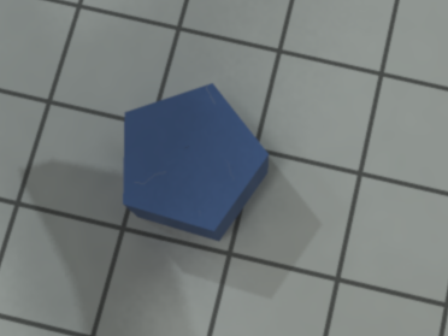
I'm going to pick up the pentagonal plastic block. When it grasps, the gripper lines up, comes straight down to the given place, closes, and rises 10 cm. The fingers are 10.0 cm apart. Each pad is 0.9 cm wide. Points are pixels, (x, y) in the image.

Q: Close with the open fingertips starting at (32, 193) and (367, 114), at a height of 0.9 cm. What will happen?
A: It's held firmly, and lifts cleanly.
